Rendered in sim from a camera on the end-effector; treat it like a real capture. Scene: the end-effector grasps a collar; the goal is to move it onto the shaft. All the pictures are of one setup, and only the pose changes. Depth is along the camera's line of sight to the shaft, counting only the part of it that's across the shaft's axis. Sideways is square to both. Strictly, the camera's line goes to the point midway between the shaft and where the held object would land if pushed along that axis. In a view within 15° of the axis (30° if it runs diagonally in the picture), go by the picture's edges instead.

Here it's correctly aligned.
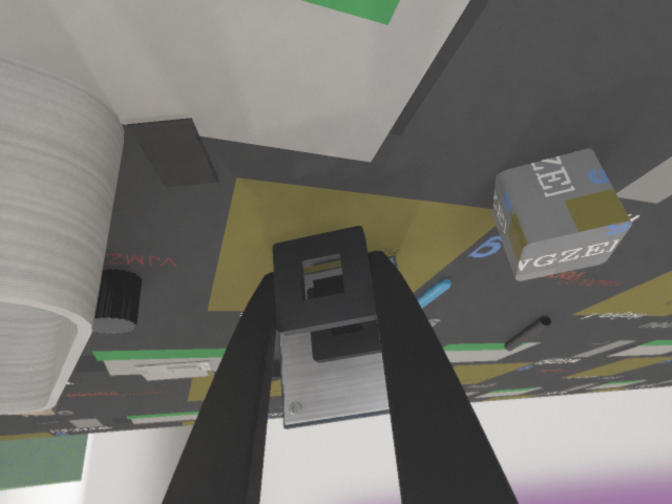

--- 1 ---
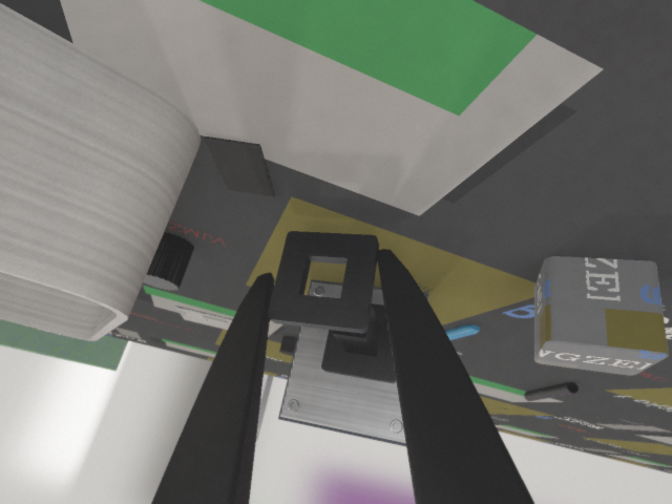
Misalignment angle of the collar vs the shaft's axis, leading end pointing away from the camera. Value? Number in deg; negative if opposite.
0.0
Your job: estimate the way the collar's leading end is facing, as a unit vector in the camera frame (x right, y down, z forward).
[0.21, 0.44, 0.87]
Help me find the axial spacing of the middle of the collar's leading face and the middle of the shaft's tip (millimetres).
23 mm

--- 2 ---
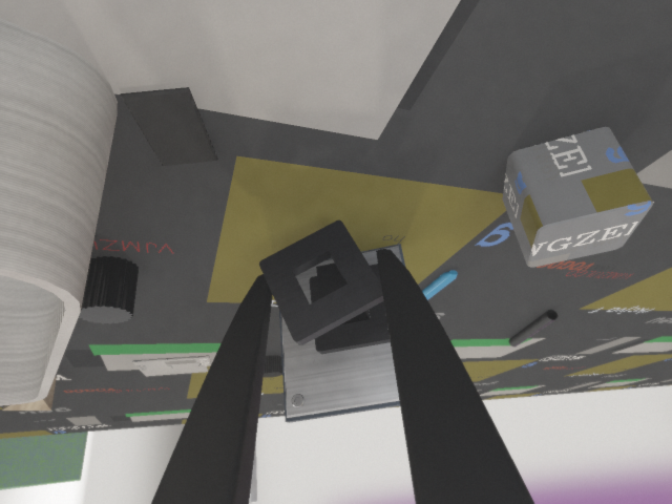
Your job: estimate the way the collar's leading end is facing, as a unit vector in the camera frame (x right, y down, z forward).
[0.17, 0.45, 0.88]
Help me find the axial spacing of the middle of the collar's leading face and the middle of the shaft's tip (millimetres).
3 mm

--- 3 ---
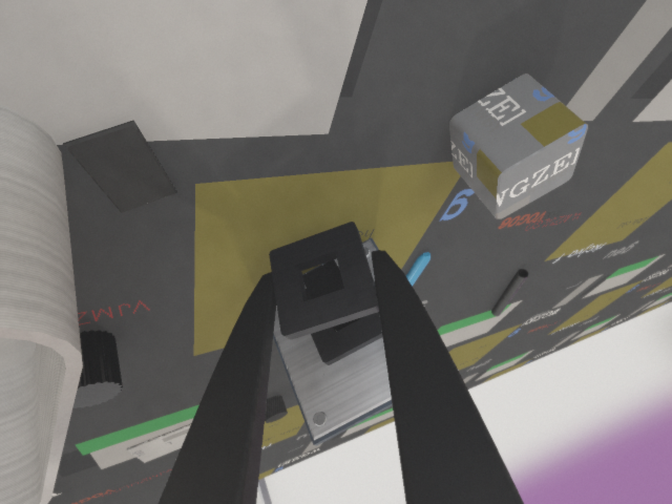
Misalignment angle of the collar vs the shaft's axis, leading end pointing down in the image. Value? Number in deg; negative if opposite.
0.6
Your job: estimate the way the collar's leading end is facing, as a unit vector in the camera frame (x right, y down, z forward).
[0.29, 0.45, 0.85]
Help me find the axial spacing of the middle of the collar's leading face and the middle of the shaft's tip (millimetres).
1 mm

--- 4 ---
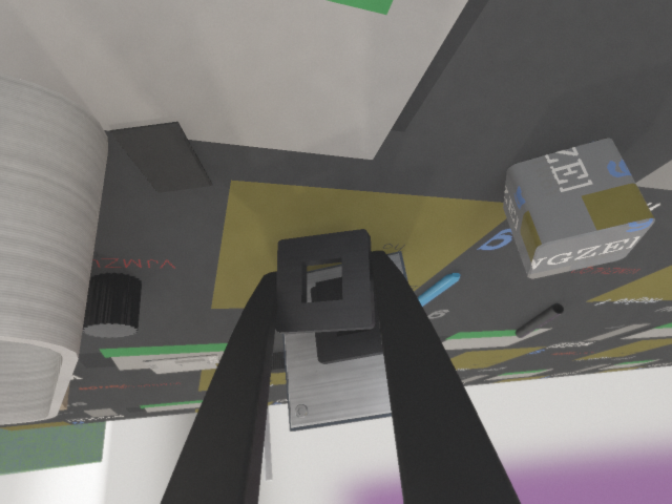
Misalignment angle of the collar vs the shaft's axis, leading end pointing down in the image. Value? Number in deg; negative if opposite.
-5.9
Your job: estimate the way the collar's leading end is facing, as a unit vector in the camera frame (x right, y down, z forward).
[0.30, 0.29, 0.91]
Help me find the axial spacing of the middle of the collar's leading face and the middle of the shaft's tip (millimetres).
5 mm

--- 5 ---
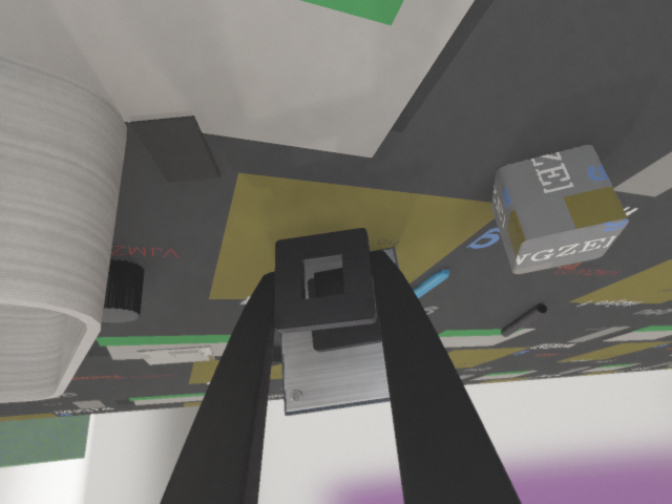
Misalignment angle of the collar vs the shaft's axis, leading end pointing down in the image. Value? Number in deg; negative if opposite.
2.4
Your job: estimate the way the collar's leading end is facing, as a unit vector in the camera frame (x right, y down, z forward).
[0.19, 0.44, 0.88]
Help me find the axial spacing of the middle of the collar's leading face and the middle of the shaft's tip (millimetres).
12 mm

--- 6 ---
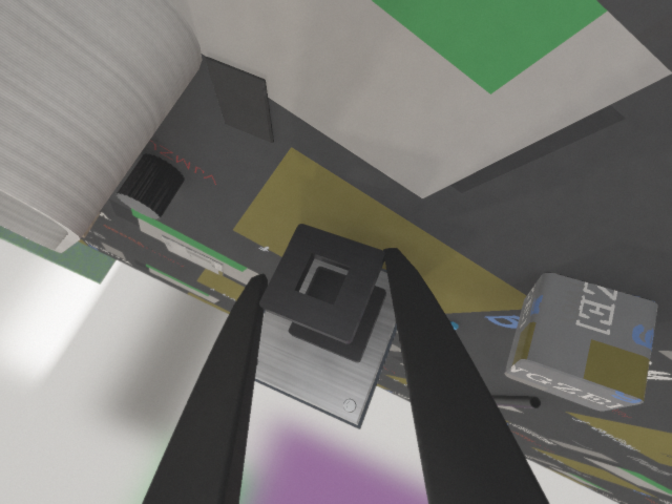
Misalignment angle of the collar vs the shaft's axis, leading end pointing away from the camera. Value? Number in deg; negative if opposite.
0.1
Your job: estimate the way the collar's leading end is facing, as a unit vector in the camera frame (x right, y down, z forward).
[0.12, 0.40, 0.91]
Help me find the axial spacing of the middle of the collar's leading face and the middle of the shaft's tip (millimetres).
8 mm
